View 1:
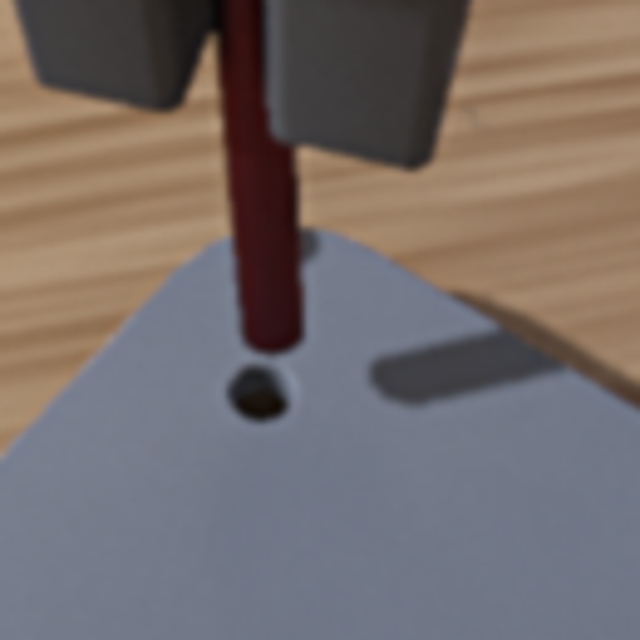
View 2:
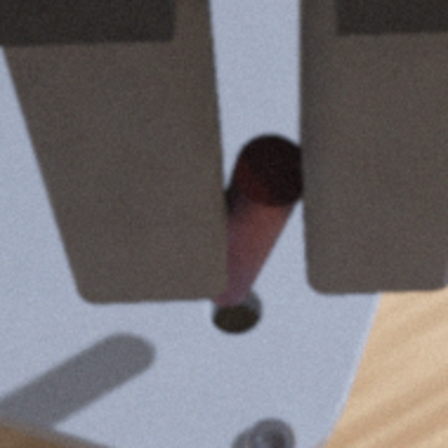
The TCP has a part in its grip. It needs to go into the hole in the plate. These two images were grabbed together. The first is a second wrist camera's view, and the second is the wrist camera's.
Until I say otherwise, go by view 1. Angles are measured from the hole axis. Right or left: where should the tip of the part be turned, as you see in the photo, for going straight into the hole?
left
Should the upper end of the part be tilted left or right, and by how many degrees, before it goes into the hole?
Right, 4.5 degrees
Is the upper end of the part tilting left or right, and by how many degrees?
Left, 4.5 degrees
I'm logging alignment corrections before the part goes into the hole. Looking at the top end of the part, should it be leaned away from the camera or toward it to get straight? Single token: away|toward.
toward
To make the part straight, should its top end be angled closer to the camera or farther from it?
It should be angled closer to the camera.
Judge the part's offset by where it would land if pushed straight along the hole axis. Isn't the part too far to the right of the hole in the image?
Yes
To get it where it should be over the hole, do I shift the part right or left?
left
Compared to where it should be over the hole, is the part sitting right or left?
right
